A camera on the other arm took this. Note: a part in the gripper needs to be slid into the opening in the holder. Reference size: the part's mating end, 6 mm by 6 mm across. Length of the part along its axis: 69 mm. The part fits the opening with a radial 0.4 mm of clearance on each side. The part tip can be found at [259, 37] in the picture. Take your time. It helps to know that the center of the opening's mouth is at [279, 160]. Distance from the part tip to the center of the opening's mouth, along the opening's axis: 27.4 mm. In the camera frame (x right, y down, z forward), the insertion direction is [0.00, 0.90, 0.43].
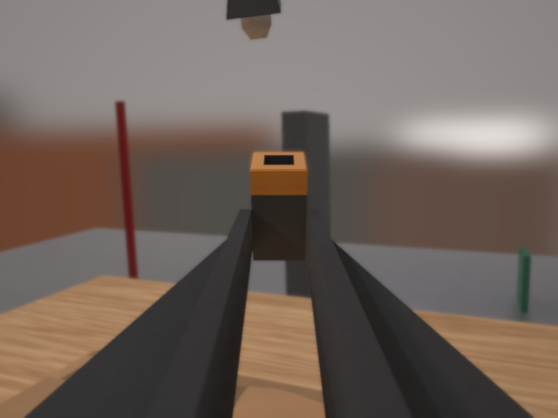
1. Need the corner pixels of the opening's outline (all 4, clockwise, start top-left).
[264, 155], [293, 155], [293, 164], [264, 164]

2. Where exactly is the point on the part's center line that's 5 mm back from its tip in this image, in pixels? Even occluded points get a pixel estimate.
[255, 11]

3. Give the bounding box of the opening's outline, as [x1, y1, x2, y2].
[264, 155, 293, 164]

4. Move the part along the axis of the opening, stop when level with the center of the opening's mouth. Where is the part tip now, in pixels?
[261, 161]

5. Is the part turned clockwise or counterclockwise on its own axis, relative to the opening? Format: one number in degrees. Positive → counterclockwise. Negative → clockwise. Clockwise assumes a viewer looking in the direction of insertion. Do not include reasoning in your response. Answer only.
0

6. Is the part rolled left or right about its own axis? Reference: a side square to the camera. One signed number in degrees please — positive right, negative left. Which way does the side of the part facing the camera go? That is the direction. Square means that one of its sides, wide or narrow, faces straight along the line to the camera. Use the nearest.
-4

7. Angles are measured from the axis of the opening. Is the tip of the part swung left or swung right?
It's swung right.

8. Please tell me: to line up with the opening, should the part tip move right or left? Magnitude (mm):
Right, 4.2 mm

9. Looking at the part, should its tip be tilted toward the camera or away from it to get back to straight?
toward
